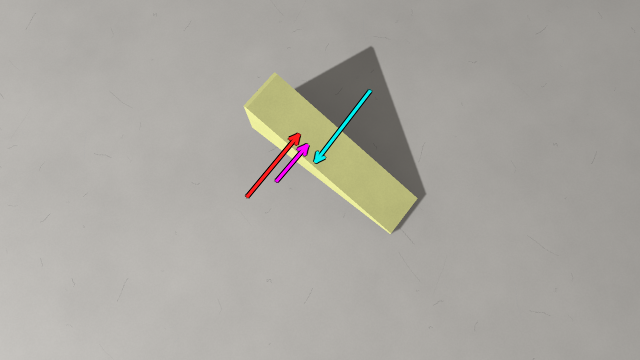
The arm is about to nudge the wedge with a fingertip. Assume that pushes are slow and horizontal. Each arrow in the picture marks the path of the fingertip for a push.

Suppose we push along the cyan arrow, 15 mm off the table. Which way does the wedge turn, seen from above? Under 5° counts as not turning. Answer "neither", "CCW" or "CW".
CW
